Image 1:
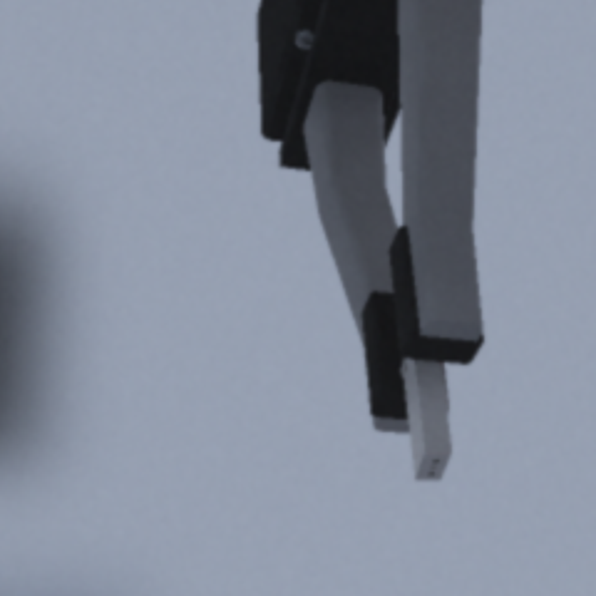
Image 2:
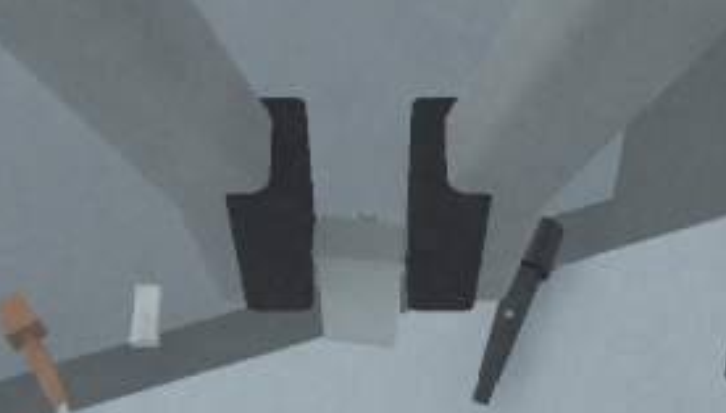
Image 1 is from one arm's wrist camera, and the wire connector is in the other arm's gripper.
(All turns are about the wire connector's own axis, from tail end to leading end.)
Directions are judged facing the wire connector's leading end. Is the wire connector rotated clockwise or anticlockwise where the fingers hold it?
anticlockwise
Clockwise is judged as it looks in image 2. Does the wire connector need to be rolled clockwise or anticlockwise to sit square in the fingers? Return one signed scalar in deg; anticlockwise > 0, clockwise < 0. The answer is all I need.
7.1
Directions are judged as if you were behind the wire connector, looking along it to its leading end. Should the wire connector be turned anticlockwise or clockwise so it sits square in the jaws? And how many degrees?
anticlockwise, 7.1°
